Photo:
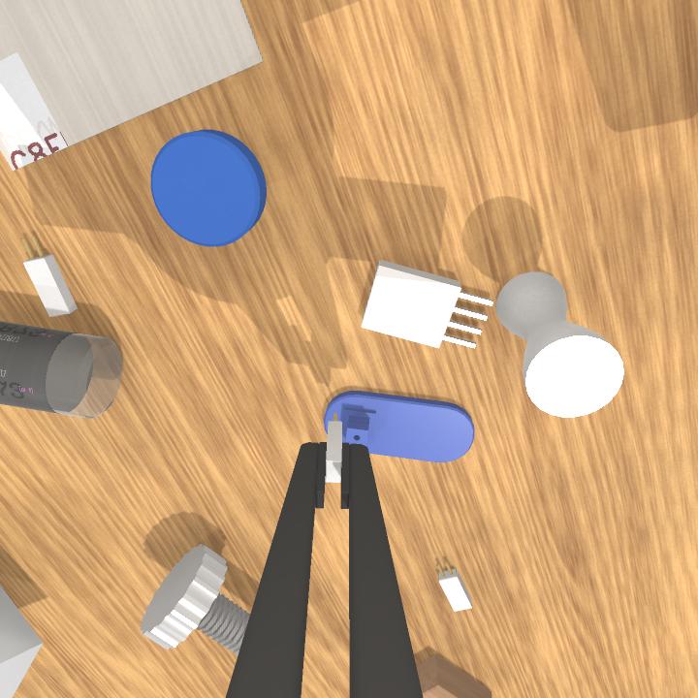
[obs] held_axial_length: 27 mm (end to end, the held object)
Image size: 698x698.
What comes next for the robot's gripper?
Tilt the held object's rear end 6° left, pivoting on its tip. Turn it 3° clockwise, as seen from its rear end. Shift the held object 8.3 mm right and 8.7 mm farther from the camera. Then push it straight in.
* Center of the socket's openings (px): [356, 442]
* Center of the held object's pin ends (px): [335, 418]
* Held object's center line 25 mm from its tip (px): [333, 468]
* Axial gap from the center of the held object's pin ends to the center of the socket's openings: 1.1 mm
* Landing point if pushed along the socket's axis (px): [335, 417]
